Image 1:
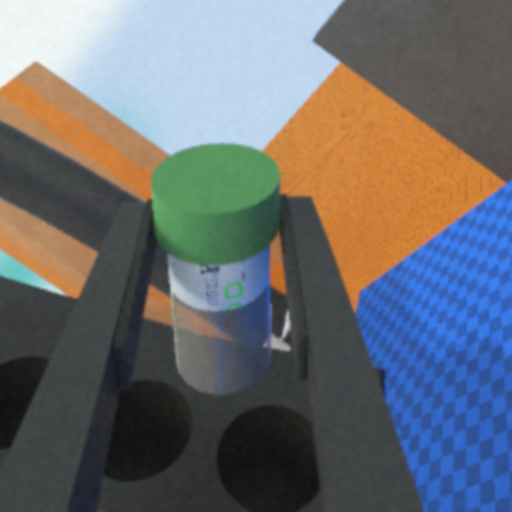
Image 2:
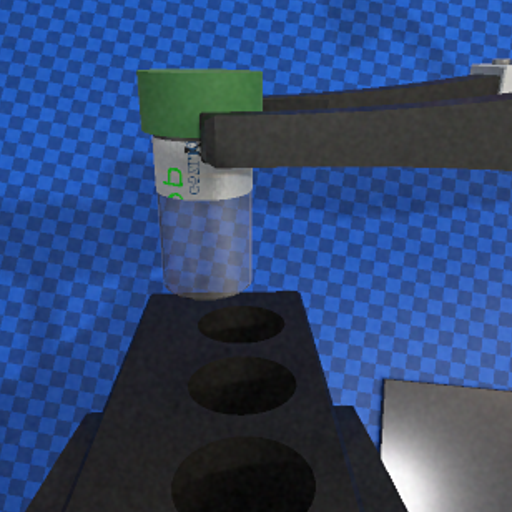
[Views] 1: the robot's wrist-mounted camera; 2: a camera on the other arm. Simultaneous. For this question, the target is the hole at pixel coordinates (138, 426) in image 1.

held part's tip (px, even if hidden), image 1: x=223, y=355
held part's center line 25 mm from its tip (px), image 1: x=220, y=277
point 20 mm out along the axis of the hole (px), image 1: x=136, y=368
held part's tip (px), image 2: x=208, y=283
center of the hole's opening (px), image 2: x=242, y=382
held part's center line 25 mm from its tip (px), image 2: x=204, y=193
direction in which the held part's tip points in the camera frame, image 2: [-0.01, 0.90, 0.43]
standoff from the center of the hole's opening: 0.020 m
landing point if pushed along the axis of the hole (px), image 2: x=210, y=346
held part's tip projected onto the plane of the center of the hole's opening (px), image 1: x=222, y=411
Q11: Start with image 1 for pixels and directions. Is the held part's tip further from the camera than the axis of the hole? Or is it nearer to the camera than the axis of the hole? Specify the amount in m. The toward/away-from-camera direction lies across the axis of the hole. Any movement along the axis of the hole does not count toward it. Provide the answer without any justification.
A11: further, 0.002 m
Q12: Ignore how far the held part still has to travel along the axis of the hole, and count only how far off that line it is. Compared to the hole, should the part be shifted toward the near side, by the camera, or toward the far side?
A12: Toward the near side, 2 mm.
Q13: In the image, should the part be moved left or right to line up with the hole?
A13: Left
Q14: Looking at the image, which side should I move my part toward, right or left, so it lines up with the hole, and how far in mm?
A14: Left, 22 mm
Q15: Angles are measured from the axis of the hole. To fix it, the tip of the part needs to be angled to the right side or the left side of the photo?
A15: It needs to be angled to the left side.
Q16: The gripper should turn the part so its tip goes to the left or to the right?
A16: So the tip goes to the left.
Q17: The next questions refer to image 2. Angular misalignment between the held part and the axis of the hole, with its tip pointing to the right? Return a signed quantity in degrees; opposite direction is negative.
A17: -1
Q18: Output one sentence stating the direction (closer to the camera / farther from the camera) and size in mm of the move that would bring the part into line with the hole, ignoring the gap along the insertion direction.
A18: Move it 20 mm closer to the camera.
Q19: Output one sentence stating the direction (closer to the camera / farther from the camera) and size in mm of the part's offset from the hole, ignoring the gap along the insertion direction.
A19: The part is 20 mm farther from the camera.
